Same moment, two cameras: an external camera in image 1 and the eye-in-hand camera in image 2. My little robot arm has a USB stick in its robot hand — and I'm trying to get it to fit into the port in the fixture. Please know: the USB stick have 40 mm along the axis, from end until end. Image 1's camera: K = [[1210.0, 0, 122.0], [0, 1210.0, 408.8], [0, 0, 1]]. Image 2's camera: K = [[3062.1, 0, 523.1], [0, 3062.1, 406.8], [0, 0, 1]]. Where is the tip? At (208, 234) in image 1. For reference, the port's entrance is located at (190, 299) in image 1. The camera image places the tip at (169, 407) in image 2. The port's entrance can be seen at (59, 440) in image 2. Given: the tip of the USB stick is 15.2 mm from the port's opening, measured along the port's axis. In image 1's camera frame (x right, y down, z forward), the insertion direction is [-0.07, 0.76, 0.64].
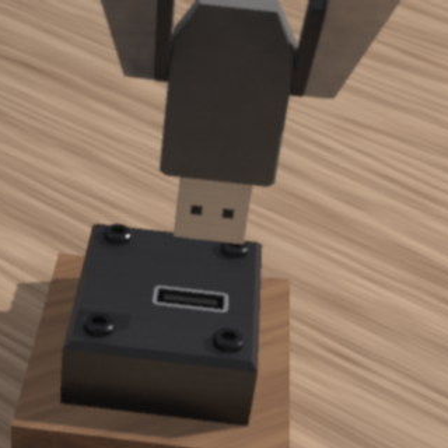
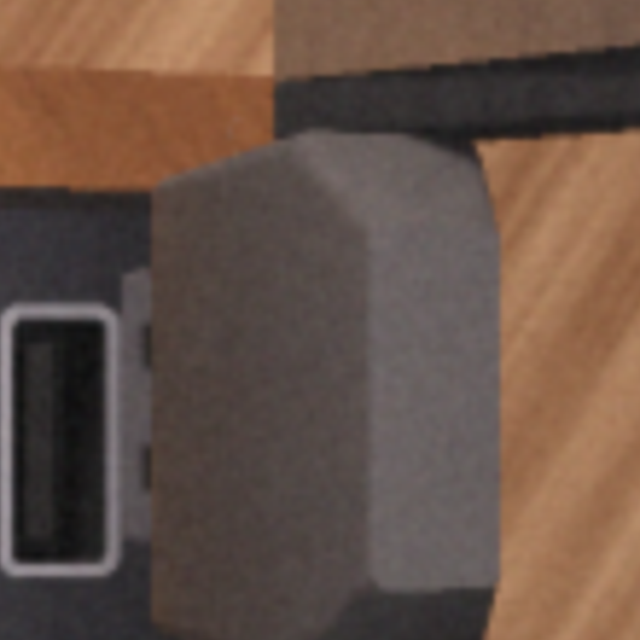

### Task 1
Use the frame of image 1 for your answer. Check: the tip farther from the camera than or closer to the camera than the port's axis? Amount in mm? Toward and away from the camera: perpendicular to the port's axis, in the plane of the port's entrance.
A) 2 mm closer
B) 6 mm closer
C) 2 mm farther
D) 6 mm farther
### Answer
A
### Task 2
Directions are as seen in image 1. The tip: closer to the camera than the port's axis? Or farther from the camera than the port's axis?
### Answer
Closer
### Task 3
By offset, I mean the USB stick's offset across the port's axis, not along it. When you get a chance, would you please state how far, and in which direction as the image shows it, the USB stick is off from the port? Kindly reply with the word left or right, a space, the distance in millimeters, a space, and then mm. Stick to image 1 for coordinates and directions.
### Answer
right 2 mm
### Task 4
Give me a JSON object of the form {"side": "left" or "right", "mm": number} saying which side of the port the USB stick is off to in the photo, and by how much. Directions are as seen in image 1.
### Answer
{"side": "right", "mm": 2}
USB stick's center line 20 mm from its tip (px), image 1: (223, 127)
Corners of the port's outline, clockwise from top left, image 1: (158, 287), (225, 295), (224, 310), (156, 302)
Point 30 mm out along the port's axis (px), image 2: (194, 448)
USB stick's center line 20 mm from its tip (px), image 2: (280, 407)
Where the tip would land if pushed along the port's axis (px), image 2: (104, 407)
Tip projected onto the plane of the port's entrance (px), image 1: (199, 307)
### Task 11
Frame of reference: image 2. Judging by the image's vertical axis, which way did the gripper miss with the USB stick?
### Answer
Up
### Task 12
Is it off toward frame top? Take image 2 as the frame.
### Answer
Yes
